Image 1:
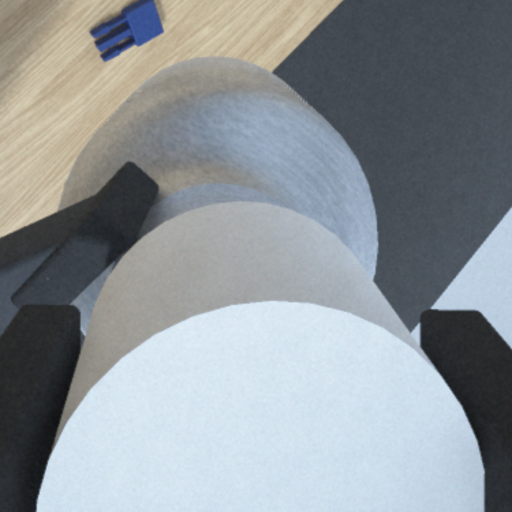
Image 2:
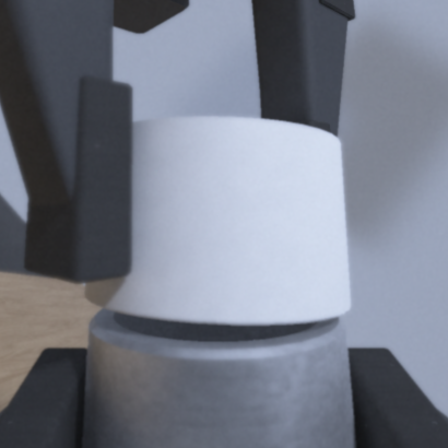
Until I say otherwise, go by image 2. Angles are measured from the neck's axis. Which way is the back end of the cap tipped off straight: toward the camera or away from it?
The back end is tipped away from the camera.
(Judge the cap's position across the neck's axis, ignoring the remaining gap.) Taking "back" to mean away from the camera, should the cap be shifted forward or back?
forward
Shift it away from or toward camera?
Toward
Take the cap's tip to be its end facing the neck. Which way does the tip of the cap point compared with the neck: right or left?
Left
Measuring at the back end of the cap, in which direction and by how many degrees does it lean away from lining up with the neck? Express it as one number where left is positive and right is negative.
-2°
